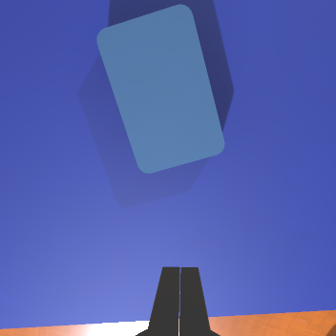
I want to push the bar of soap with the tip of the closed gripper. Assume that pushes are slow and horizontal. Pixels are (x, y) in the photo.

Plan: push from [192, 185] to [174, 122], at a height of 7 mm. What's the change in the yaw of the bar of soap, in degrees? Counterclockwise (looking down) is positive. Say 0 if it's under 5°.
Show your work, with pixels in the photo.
In the photo, it goes mostly up.
The center of mass is at [164, 94].
The push's line passes through the center of mass.
Pushing up, through the center of mass, slides it with almost no turn.
Answer: 0
